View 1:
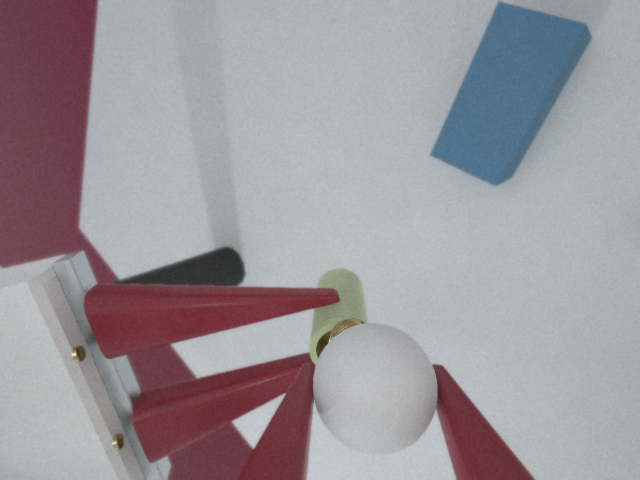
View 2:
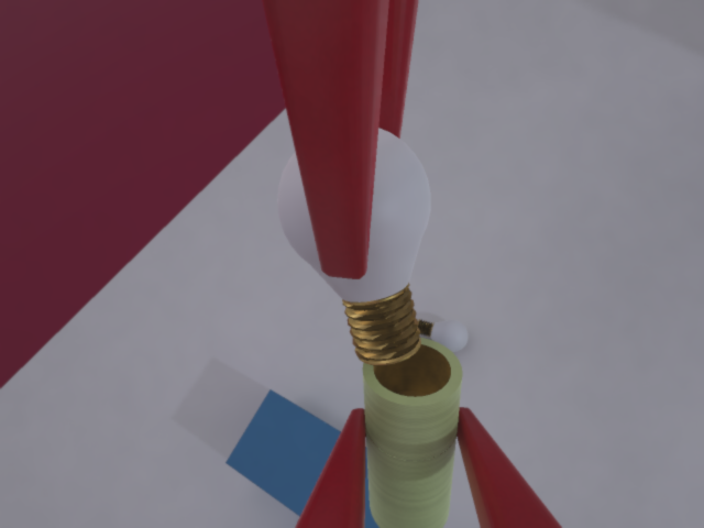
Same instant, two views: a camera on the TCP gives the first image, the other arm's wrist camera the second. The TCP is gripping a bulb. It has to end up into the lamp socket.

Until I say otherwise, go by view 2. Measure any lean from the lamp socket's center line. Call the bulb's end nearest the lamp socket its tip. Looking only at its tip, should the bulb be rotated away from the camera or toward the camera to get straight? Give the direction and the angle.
Away from the camera, 10°
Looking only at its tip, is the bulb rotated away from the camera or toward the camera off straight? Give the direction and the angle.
Toward the camera, 10°
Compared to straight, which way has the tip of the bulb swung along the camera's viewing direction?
Toward the camera
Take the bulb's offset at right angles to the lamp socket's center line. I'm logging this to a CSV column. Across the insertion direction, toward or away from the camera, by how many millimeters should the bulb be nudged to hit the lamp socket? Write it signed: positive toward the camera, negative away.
3.6
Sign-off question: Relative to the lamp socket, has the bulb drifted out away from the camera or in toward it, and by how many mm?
Out away from the camera, 3.6 mm
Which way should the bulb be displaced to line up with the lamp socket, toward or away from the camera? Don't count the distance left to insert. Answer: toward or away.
toward
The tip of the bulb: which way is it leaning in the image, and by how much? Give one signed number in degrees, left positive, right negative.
-12°
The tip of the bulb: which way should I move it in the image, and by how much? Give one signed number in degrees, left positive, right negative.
12°
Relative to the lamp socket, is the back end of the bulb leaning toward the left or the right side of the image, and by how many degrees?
Toward the left side, 12 degrees
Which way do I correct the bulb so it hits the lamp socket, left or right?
right
